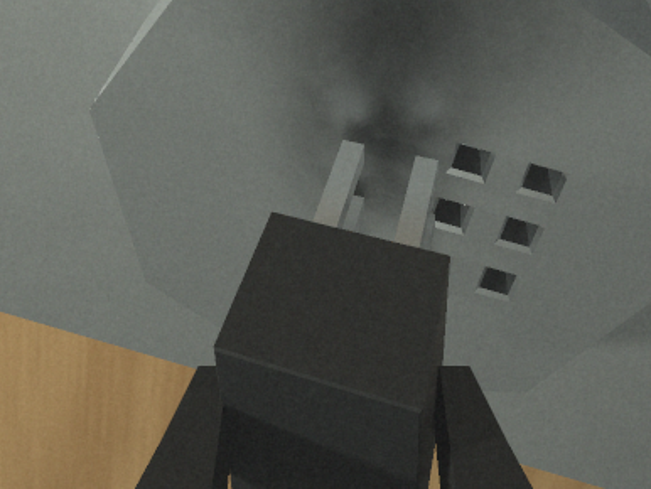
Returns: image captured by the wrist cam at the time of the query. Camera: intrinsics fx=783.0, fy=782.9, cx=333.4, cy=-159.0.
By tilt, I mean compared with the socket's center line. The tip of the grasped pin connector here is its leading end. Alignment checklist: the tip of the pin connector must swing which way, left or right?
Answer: left
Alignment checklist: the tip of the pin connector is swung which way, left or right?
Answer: right
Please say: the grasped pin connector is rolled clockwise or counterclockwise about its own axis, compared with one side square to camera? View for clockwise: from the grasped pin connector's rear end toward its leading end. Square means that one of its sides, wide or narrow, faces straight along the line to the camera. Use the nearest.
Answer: Counterclockwise
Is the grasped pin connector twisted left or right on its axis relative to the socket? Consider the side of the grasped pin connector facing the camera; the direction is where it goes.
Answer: Left
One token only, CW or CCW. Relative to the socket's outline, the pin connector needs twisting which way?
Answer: CW
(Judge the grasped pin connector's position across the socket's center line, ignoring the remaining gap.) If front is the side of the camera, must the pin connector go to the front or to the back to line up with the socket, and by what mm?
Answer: To the back, 4 mm.
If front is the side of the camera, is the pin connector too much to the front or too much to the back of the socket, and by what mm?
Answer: Too much to the front, 4 mm.
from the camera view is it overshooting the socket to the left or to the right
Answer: to the left
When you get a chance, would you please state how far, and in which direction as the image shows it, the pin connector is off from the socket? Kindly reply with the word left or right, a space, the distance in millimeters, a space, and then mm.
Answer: left 16 mm
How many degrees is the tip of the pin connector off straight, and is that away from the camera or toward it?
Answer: 4°, toward the camera
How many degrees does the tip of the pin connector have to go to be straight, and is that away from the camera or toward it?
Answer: 4°, away from the camera
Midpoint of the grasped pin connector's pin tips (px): [388, 211]
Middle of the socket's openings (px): [484, 225]
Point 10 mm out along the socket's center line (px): [487, 277]
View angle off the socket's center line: 47 deg
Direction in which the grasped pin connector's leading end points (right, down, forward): [0.28, -0.41, 0.87]
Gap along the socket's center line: 2 mm
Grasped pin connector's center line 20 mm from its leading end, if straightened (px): [379, 321]
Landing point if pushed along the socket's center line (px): [389, 199]
